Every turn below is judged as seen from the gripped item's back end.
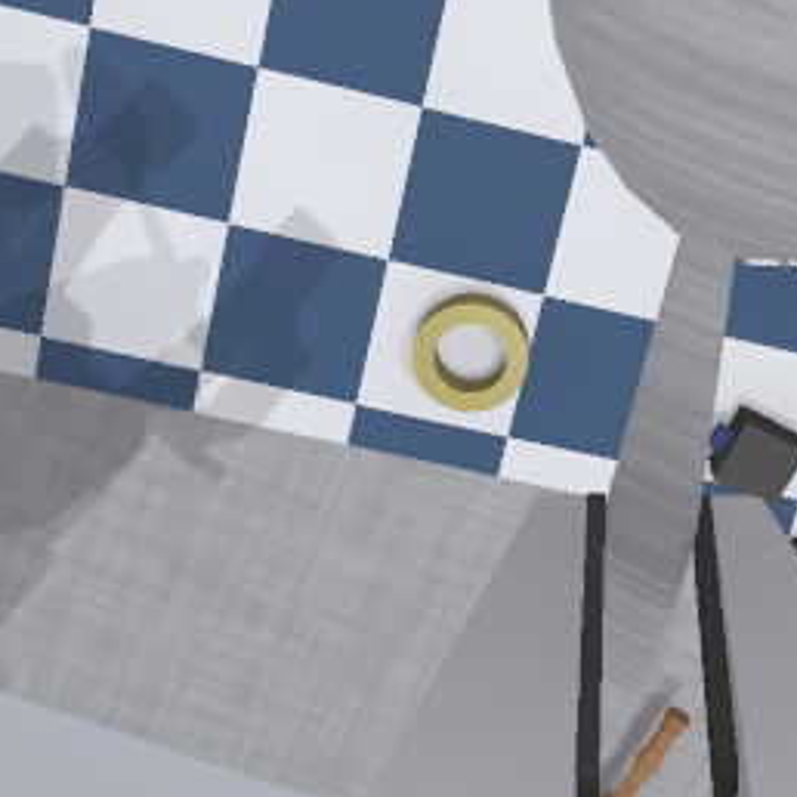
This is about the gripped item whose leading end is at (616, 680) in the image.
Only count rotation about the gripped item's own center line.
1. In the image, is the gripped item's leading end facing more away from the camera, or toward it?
Away
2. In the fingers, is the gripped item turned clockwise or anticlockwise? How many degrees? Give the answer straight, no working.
27° clockwise
